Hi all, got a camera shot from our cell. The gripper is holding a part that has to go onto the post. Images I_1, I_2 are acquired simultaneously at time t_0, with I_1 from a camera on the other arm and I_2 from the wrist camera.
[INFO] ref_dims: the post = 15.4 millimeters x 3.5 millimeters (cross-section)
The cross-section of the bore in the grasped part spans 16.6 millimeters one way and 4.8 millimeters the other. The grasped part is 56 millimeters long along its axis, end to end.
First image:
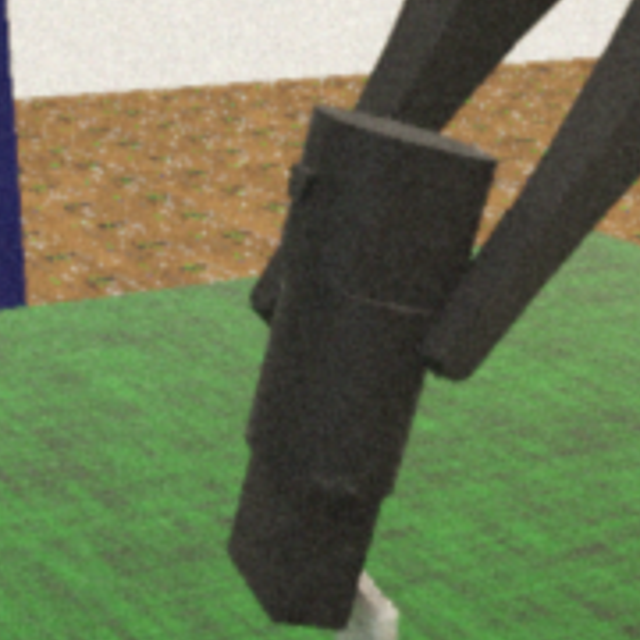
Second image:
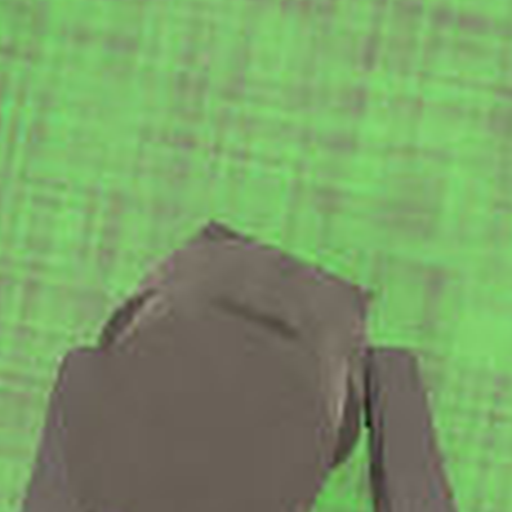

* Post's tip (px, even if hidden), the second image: (249, 379)
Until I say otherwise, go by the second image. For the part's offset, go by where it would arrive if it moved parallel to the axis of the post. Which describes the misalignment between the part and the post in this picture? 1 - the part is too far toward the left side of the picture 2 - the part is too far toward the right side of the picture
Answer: 2
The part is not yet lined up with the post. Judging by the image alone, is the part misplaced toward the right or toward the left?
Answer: Toward the right
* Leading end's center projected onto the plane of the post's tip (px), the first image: (283, 602)
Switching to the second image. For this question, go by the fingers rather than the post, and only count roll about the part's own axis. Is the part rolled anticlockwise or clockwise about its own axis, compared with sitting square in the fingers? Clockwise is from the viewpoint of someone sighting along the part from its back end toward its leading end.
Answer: Clockwise
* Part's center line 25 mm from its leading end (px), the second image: (247, 346)
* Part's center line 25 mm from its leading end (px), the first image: (335, 395)
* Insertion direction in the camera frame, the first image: [-0.03, 0.92, 0.40]
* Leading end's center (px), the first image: (283, 591)
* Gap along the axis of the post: 1.5 mm
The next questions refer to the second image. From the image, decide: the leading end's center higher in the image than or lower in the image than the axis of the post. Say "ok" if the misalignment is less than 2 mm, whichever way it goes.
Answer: Higher
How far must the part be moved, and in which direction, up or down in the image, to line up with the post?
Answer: 10.7 mm down
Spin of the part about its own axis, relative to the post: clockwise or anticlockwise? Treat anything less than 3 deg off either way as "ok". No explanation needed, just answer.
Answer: ok
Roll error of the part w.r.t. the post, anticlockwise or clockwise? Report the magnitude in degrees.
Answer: 1 deg clockwise
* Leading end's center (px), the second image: (274, 290)
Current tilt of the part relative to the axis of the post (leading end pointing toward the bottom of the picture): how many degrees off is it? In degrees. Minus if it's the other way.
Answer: -14
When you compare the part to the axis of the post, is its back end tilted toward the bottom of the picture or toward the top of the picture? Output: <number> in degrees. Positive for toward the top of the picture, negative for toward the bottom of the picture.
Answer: -14
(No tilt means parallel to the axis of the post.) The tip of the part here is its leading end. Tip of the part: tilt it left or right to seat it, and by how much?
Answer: Left by 5°
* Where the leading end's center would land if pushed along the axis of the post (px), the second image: (275, 290)
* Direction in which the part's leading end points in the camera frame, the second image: [0.14, -0.20, 0.97]
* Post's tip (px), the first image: (366, 586)
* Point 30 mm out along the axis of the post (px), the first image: (370, 354)
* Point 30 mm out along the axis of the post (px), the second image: (237, 394)
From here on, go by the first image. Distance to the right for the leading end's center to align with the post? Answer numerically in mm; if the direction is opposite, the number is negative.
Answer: 10.1
